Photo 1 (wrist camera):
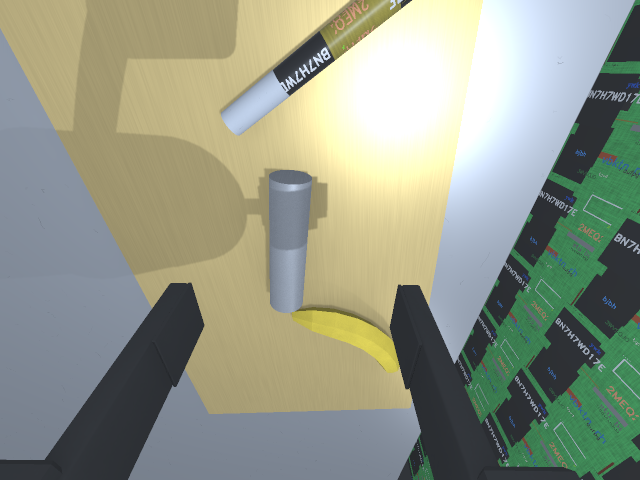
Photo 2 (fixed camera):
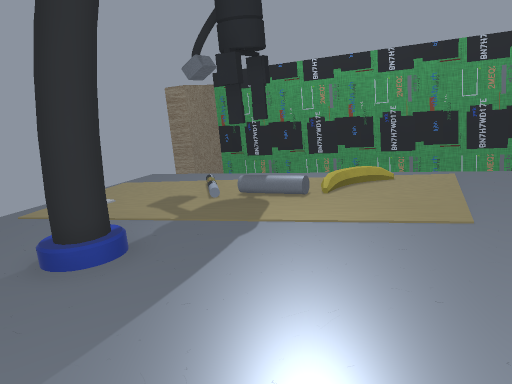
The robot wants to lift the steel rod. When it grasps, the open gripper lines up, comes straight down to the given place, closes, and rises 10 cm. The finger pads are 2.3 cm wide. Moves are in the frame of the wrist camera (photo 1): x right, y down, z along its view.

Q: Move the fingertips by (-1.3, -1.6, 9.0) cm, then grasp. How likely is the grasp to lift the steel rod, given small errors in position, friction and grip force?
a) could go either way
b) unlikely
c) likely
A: b
